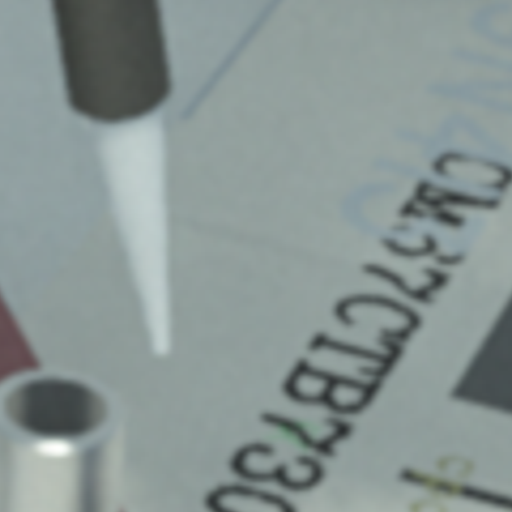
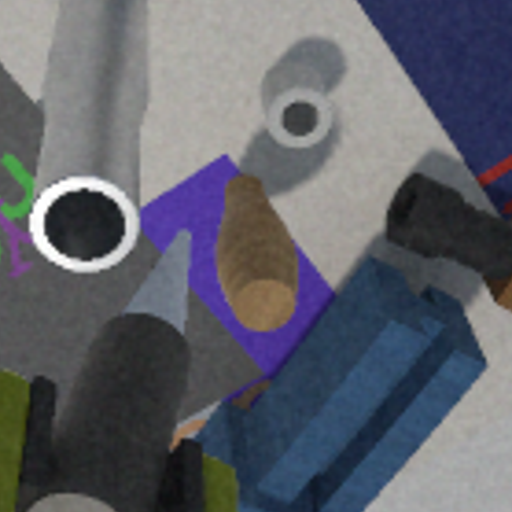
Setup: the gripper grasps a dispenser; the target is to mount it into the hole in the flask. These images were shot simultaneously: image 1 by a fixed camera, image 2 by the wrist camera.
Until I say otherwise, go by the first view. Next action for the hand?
Swing the dispenser's tail end 11.7° to the right, pivoting on its tip. Shift the dispenser 12.0 mm to the left and 8.7 mm toward the viewer. Then slide it straight in.
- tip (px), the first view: (161, 348)
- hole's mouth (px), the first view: (56, 407)
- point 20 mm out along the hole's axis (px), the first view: (66, 267)
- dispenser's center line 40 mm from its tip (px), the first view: (115, 65)
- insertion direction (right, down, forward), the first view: [-0.08, 0.82, 0.57]
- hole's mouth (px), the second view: (84, 225)
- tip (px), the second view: (184, 235)
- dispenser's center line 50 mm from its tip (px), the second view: (119, 420)
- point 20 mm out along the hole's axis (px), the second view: (78, 298)
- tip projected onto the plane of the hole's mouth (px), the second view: (183, 222)
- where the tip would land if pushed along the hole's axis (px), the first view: (159, 374)
